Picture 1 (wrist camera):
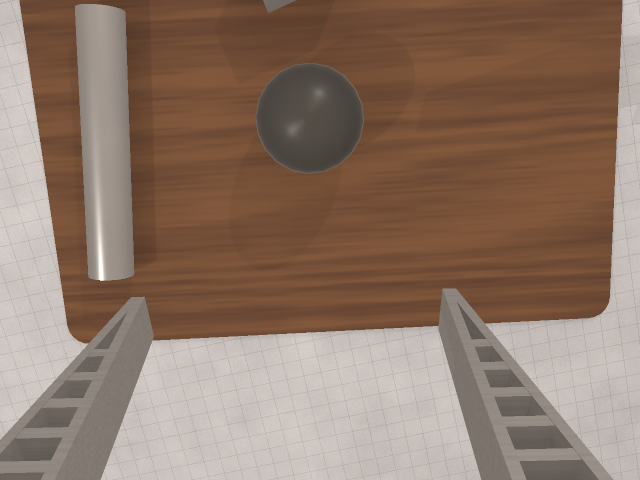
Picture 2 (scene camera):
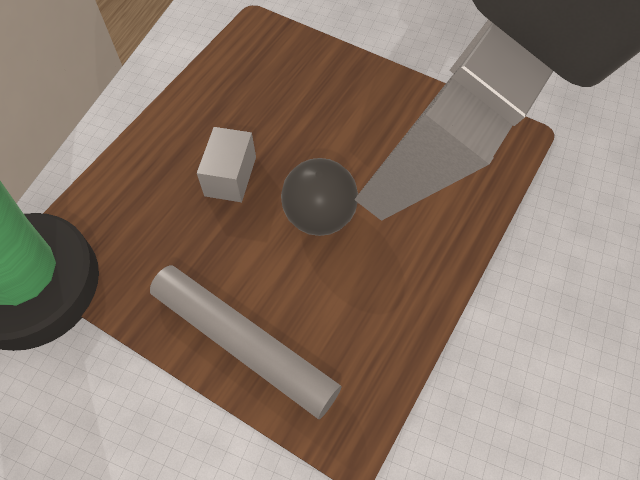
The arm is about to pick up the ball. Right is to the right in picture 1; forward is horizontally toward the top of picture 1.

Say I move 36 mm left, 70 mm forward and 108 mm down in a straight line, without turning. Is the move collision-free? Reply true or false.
false
